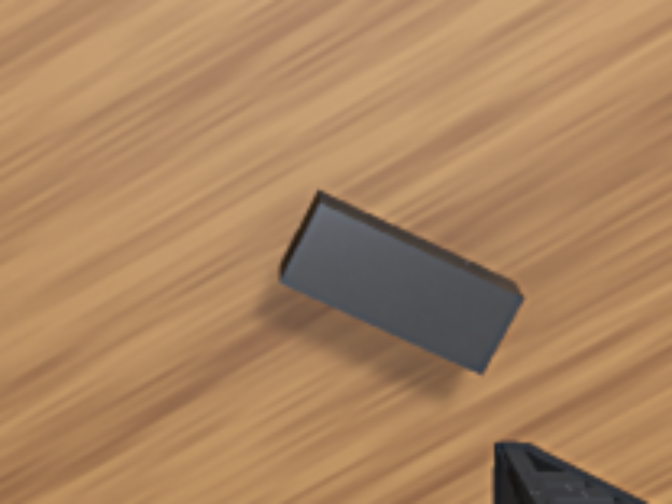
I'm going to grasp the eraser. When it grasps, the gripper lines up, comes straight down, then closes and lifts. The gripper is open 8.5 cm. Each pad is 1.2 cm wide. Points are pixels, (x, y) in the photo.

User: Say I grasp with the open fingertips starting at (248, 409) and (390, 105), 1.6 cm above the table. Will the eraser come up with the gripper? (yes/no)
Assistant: no
